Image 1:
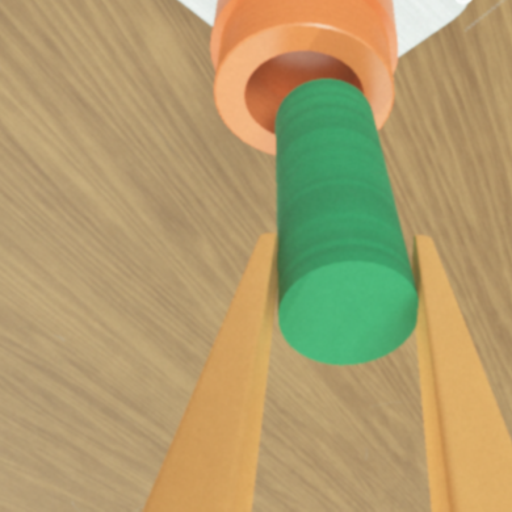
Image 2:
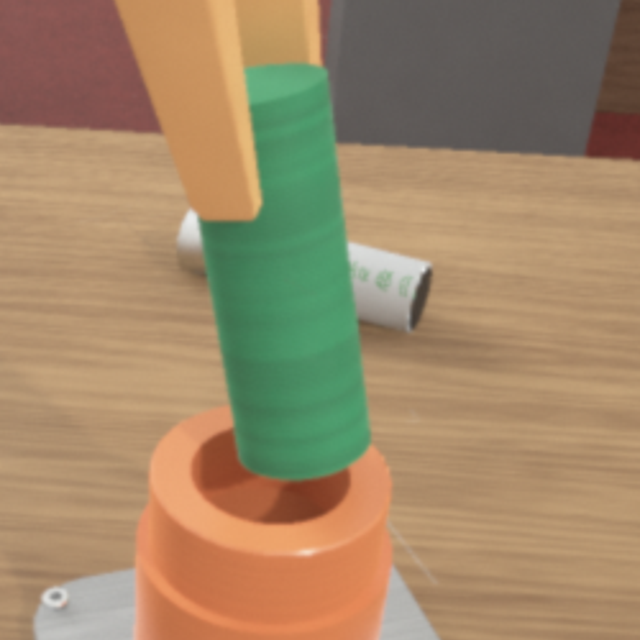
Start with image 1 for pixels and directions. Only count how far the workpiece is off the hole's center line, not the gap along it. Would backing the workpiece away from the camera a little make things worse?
Yes
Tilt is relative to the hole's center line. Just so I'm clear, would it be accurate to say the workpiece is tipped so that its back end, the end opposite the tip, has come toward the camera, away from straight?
Yes
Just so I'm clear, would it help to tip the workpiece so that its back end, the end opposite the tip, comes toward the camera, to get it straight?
No
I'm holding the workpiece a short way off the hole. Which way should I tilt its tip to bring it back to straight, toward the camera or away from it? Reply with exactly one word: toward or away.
toward
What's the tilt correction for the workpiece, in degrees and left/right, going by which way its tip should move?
2.9° right
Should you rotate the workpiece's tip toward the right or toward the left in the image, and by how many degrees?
Toward the right, 2.9°
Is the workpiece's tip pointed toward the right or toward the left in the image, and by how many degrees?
Toward the left, 2.9°
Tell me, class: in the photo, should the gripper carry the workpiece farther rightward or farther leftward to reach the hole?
It should carry it farther leftward.
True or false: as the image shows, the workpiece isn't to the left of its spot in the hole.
True
